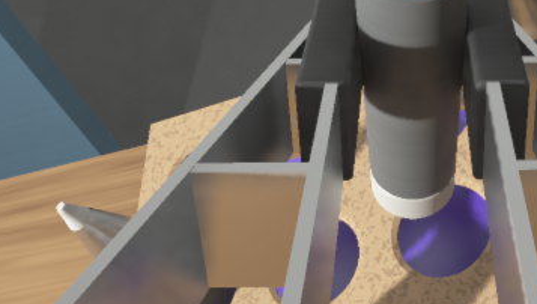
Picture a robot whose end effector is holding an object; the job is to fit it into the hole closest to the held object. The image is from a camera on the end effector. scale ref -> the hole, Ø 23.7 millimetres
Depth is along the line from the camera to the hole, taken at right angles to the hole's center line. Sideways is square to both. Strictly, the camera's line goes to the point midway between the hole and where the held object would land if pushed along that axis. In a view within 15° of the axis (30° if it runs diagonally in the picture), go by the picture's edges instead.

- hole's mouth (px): [442, 227]
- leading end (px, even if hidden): [413, 182]
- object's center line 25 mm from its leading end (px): [412, 118]
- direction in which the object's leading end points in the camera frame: [0.00, 0.65, 0.76]
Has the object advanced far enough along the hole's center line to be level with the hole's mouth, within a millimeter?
no
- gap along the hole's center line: 19.6 mm
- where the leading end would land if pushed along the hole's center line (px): [442, 219]
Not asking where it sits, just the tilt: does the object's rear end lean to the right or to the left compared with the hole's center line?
right
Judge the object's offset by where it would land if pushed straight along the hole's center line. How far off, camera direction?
1.6 mm too far from the camera.
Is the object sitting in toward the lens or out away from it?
out
